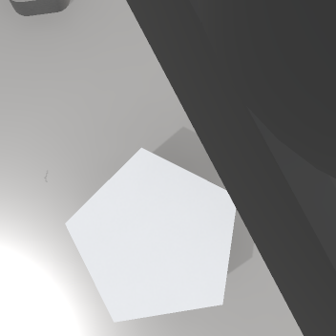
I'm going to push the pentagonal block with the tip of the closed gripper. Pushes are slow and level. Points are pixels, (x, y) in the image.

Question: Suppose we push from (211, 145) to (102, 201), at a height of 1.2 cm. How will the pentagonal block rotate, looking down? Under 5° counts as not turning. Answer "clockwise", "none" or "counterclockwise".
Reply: counterclockwise
